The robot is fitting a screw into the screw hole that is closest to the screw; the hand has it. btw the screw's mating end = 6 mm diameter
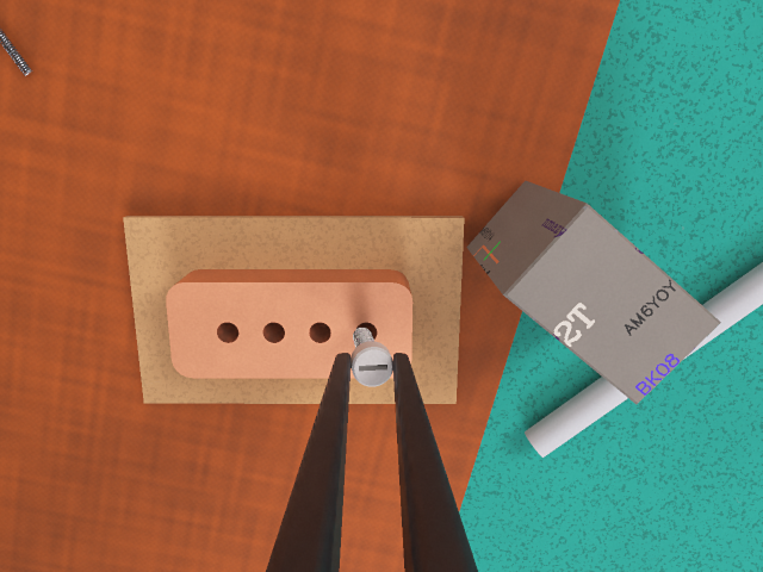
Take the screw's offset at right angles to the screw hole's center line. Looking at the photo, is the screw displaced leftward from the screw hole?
Yes
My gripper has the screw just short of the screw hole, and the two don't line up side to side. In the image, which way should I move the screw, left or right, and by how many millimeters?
Right, 1.3 mm
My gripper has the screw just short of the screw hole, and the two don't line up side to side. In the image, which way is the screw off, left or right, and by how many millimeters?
Left, 1.3 mm
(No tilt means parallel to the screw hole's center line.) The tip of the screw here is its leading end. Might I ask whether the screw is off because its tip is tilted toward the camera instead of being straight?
No
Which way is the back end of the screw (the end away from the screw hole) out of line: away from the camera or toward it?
Toward it
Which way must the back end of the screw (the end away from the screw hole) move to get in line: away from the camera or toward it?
Away from the camera
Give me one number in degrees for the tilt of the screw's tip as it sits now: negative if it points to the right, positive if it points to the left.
+7°
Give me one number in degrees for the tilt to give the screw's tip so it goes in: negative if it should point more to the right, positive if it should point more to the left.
-7°
